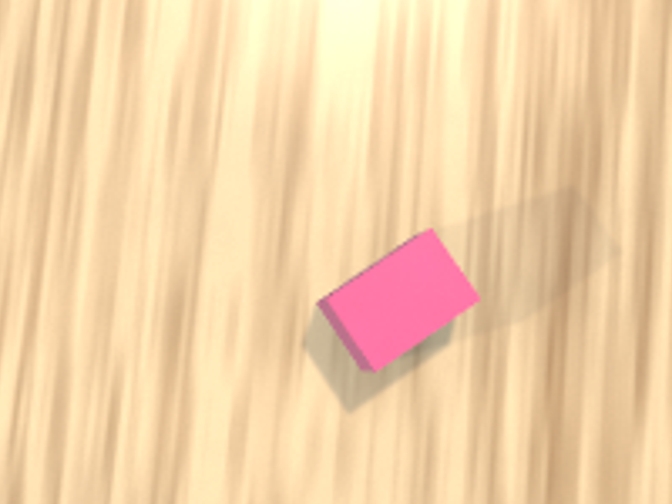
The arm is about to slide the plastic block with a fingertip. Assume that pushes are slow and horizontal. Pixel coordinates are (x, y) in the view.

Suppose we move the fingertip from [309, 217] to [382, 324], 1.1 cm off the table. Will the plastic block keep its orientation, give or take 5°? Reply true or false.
false

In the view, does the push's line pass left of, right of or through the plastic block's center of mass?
Left of it

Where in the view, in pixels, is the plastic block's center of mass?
[395, 301]

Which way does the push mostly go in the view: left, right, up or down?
down
